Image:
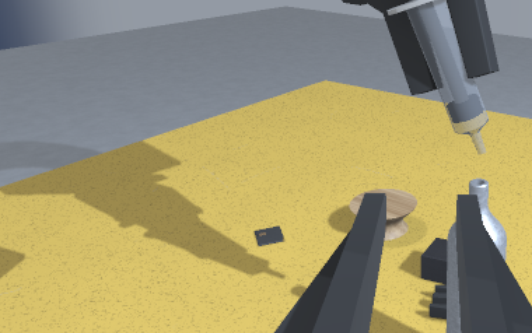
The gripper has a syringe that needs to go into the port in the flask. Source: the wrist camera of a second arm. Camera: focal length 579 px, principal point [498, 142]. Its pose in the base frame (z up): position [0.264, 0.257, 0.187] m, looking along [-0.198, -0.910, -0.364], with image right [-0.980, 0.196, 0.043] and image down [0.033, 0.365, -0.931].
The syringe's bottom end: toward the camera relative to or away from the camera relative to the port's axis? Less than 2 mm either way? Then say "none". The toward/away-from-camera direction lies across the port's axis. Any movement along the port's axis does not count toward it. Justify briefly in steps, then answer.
Tip at [482, 152], port at [479, 182]
Gap along the axis ≈ 10.7 mm
Pushed straight in, it lands at [481, 178]
Its miss has a component of 3.4 px away from the camera
Scale that way ≈ 1.14 px/mm
Offset = 3.4 / 1.14 = 3.0 mm
Final answer: Away
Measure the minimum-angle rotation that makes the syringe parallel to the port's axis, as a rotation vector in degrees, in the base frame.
[-6, -21, 0]
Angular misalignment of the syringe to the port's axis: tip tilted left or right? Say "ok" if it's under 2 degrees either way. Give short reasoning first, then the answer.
Tip at [482, 152]
50 mm back along its center line: [432, 23]
If it were straight, that would be at [487, 15]
The difference has a component of 54.8 px left
At about 2.95 px/mm, that's 54.8 / 2.95 = 18.6 mm
Its tail end leans asin(18.6 / 50) = 22° that way, so its tip points right
Final answer: Right
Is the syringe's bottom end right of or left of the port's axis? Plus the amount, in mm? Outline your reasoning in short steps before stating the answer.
Tip at [482, 152], port at [479, 182]
Gap along the axis ≈ 10.7 mm
Pushed straight in, it lands at [481, 178]
Its miss has a component of 2.1 px right
Scale that way ≈ 2.68 px/mm
Offset = 2.1 / 2.68 = 0.8 mm
Final answer: Right, 0.8 mm
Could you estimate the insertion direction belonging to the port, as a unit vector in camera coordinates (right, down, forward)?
[-0.04, 0.93, 0.36]
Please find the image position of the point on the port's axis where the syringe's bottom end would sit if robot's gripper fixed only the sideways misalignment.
[480, 155]
